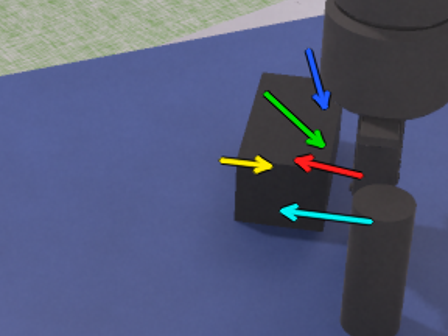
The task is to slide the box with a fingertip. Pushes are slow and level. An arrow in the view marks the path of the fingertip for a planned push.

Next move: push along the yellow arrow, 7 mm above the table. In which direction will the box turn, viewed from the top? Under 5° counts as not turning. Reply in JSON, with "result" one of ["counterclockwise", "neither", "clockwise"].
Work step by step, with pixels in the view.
The push goes from (222, 160) to (269, 166).
In the view, it goes mostly right.
The center of mass is at (291, 148). Projected to the push's height, it's at (289, 169).
The push's line passes through the center of mass.
Pushing right, through the center of mass, slides it with almost no turn.
Answer: {"result": "neither"}
